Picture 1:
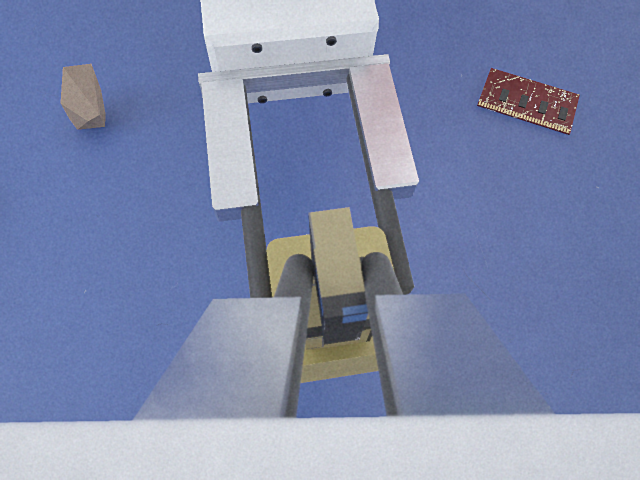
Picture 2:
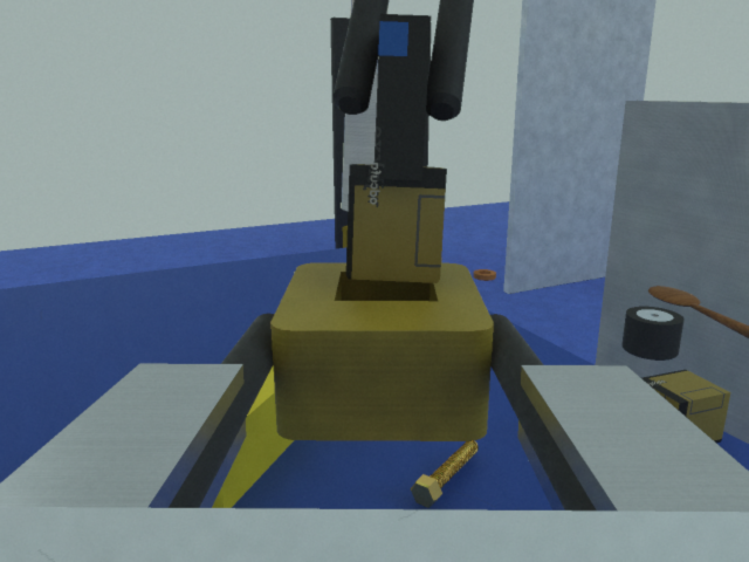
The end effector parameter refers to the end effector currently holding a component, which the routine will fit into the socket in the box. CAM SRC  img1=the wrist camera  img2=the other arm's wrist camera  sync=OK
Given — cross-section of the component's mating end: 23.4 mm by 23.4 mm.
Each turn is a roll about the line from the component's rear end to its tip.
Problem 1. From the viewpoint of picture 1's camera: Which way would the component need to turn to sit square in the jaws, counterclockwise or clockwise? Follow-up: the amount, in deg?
8° clockwise
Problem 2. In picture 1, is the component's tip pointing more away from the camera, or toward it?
away
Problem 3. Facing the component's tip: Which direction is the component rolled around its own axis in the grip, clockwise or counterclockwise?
clockwise
